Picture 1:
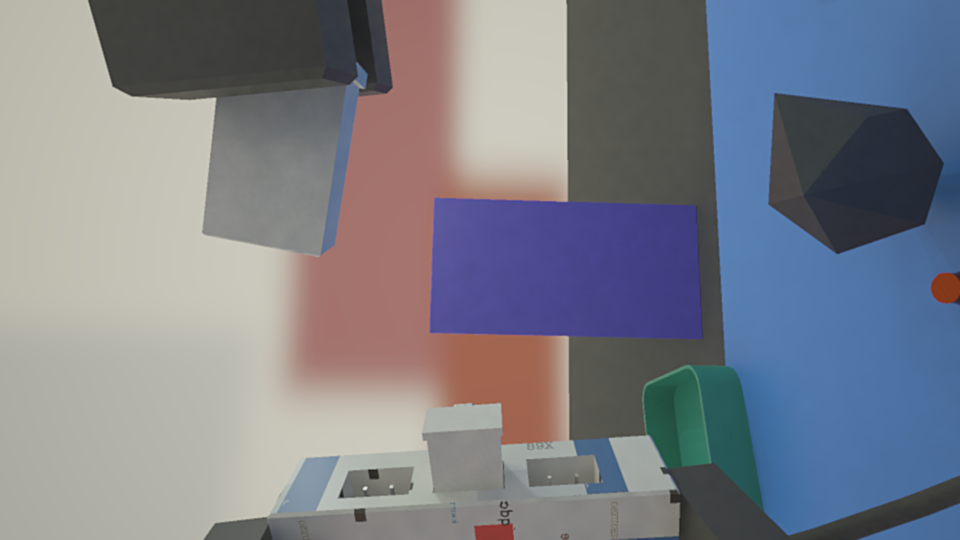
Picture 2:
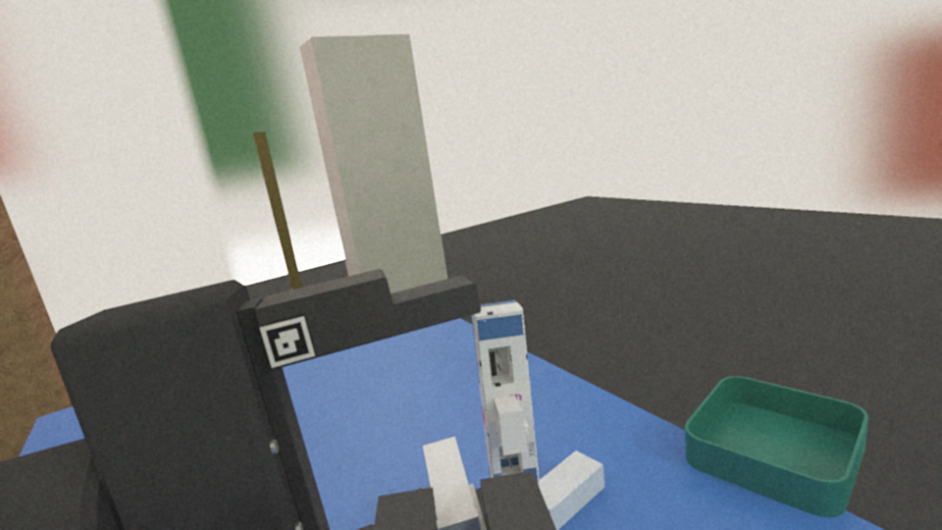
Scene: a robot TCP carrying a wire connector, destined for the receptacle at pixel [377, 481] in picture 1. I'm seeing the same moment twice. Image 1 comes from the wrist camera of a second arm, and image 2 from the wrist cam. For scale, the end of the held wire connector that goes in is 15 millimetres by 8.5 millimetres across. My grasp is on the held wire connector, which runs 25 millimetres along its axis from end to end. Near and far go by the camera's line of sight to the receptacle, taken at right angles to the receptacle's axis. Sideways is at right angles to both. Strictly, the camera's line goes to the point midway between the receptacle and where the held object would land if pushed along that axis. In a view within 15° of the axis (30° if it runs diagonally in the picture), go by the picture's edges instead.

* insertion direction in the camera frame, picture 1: [0.09, 0.95, 0.29]
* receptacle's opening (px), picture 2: (501, 366)
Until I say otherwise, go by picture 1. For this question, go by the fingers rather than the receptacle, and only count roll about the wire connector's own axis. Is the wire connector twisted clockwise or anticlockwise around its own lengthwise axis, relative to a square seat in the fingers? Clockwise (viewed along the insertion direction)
anticlockwise
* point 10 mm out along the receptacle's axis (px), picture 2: (505, 375)
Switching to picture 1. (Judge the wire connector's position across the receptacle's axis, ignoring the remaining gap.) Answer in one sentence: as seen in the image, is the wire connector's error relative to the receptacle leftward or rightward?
Its error is leftward.
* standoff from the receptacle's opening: 61.8 mm
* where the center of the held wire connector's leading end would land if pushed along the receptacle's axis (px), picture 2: (436, 375)
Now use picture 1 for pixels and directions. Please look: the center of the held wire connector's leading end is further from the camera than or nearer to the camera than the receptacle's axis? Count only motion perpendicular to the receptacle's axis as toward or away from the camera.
nearer
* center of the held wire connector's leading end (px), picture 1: (272, 241)
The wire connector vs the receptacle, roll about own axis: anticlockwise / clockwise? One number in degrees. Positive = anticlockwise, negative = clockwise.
4.4
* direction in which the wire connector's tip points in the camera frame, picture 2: [-0.23, -0.41, 0.88]
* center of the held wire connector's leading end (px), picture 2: (443, 460)
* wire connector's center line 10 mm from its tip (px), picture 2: (450, 491)
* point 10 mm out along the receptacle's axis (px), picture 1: (370, 443)
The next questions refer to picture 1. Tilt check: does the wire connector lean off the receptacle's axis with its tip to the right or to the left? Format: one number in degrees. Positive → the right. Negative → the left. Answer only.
-17.9
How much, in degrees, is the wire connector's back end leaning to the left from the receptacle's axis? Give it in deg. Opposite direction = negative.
-17.9
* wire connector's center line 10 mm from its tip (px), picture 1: (282, 169)
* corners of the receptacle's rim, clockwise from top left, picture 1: (348, 470), (414, 466), (408, 494), (337, 498)
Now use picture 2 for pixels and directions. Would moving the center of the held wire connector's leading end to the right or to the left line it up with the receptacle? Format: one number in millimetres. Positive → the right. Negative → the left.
25.7
